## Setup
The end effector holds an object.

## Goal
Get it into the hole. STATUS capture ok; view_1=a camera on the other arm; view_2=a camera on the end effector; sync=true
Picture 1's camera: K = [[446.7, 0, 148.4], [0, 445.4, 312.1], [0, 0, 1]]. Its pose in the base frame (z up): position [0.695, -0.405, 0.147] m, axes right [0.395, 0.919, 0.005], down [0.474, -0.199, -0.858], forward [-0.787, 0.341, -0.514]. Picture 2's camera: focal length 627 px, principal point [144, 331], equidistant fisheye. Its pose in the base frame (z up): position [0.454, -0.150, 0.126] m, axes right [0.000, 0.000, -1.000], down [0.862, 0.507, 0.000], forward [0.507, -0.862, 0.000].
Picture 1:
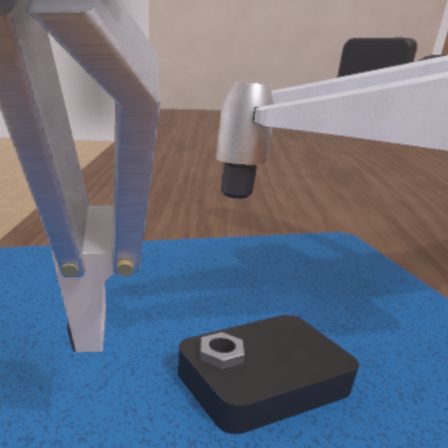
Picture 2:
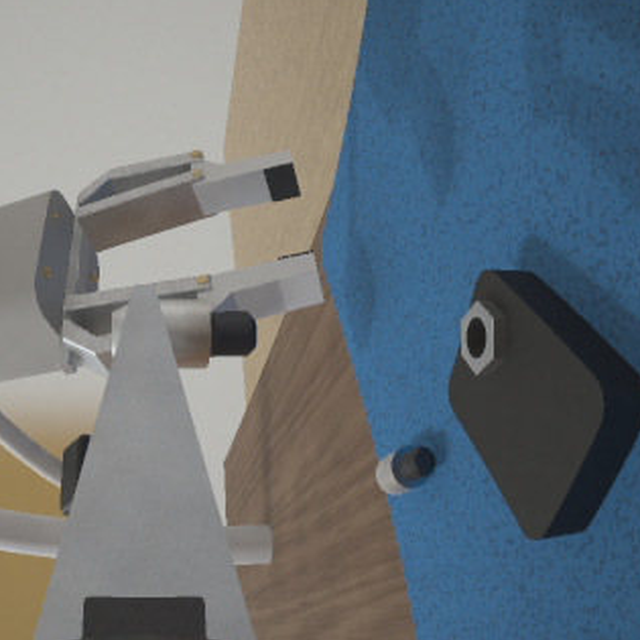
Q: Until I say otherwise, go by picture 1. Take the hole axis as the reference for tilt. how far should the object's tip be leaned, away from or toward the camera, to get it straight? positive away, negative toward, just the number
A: +3.0°
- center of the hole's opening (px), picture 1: [222, 345]
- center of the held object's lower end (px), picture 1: [235, 196]
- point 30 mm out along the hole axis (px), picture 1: [228, 290]
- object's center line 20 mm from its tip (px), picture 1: [243, 143]
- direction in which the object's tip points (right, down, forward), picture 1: [-0.05, 0.88, 0.47]
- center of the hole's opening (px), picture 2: [476, 337]
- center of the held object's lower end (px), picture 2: [253, 333]
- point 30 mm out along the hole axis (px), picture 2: [391, 338]
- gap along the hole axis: 73 mm
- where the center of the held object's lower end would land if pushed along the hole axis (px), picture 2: [476, 333]
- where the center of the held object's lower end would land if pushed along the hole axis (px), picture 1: [220, 344]

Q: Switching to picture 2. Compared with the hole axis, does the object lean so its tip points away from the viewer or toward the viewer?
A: away

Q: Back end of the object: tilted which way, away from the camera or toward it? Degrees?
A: Toward the camera, 3.5°
